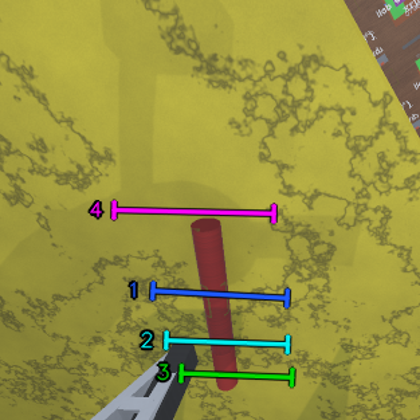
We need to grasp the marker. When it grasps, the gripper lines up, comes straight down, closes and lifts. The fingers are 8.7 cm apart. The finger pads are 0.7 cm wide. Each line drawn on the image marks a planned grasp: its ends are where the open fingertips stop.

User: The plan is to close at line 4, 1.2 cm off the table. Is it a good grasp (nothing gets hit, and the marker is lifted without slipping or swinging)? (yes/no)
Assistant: no
